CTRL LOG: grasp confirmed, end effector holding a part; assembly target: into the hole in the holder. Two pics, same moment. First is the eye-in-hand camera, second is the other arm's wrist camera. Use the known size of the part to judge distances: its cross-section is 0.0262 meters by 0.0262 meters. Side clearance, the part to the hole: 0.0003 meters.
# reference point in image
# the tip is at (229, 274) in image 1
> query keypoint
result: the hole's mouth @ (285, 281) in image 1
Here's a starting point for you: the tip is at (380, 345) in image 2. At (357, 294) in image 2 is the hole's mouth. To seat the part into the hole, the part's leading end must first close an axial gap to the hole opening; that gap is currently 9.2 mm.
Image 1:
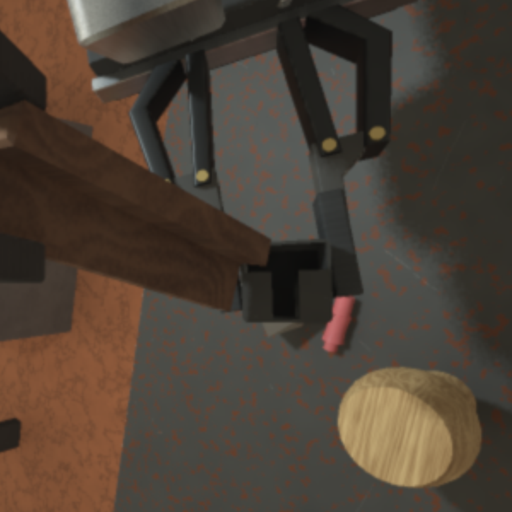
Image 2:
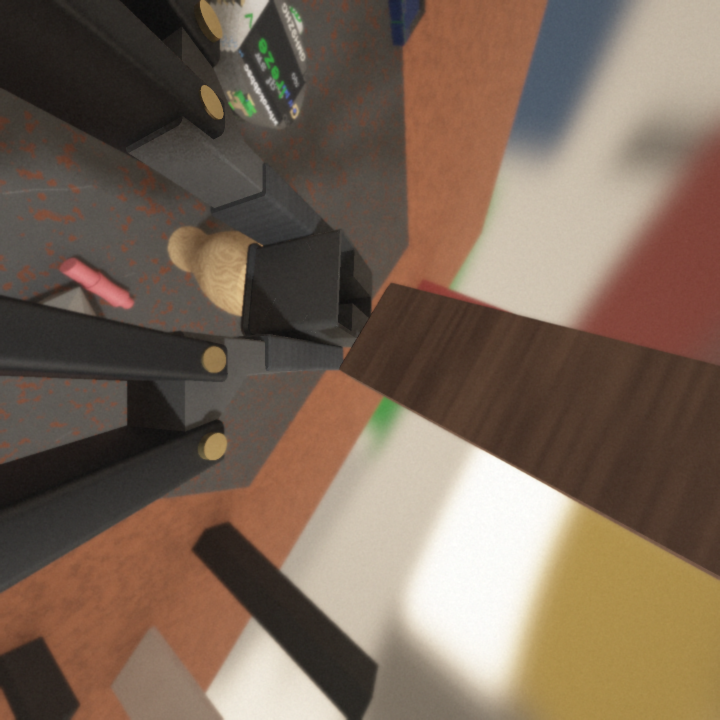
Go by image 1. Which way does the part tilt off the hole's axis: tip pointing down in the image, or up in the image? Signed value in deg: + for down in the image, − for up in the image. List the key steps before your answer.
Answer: Tip at (229, 274)
50 mm back along its center line: (138, 237)
If it were straight, that would be at (215, 265)
The difference has a component of 32.9 px up in the image
At about 3.7 px/mm, that's 32.9 / 3.7 = 8.9 mm
Its tail end leans asin(8.9 / 50) = 10° that way, so its tip points down in the image
=> 10
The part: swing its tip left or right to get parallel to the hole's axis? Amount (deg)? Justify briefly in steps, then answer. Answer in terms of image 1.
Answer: Tip at (229, 274)
50 mm back along its center line: (138, 237)
If it were straight, that would be at (215, 265)
The difference has a component of 80.1 px left
At about 3.74 px/mm, that's 80.1 / 3.74 = 21.4 mm
Its tail end leans asin(21.4 / 50) = 25° that way, so its tip points right
=> left, 25°
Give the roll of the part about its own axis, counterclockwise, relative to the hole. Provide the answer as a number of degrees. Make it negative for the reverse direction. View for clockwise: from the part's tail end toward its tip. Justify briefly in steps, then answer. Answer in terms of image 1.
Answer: Across its tip, its midline runs from (222, 307) to (236, 241)
Matched to the hole, that would run from (228, 307) to (230, 242)
So it's rolled about 12° clockwise
=> -12
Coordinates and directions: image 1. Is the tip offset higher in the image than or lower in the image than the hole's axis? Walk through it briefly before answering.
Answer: Tip at (229, 274), hole at (285, 281)
Gap along the axis ≈ 9.2 mm
Pushed straight in, it lands at (231, 275)
Its miss has a component of 7.1 px up in the image
Scale that way ≈ 2.74 px/mm
Offset = 7.1 / 2.74 = 2.6 mm
=> higher
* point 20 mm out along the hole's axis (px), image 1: (287, 280)
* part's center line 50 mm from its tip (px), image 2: (584, 430)
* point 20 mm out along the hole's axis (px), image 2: (419, 286)
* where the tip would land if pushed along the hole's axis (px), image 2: (352, 346)
